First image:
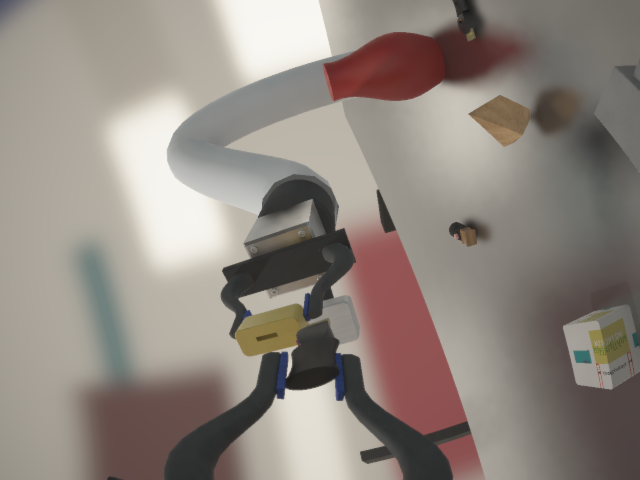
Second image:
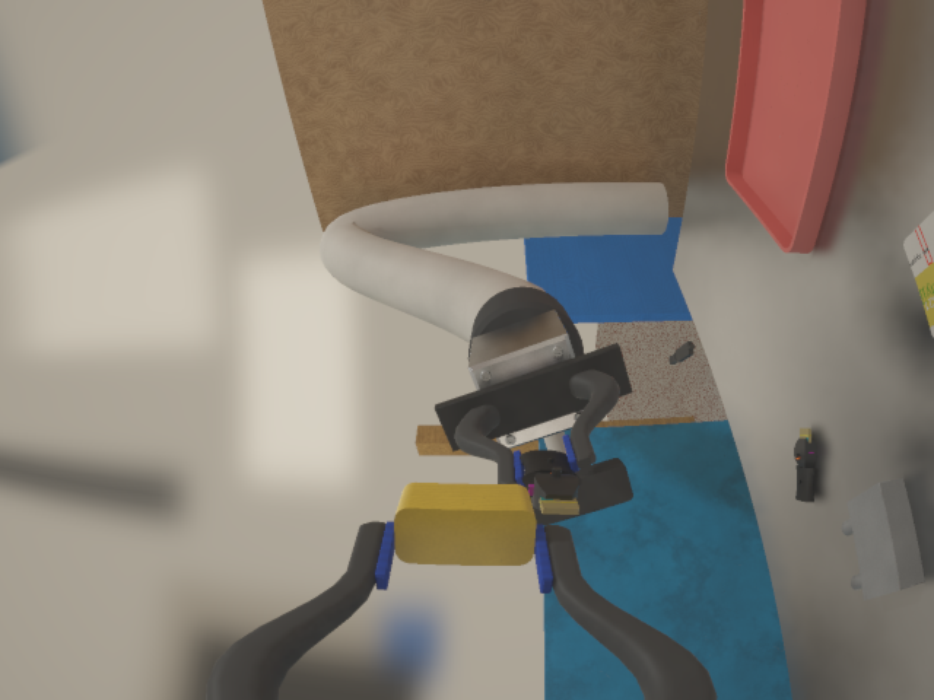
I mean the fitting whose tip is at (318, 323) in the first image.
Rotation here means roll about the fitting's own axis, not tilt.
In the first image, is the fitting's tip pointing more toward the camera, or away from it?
away

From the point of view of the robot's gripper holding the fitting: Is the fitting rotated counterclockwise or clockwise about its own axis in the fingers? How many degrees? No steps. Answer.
24 degrees counterclockwise

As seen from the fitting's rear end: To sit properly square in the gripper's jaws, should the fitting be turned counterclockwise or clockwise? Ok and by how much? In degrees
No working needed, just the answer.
24 degrees clockwise

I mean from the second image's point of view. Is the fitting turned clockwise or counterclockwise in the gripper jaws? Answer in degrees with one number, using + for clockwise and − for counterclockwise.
24

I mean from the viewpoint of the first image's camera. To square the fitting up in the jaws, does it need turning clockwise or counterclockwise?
clockwise
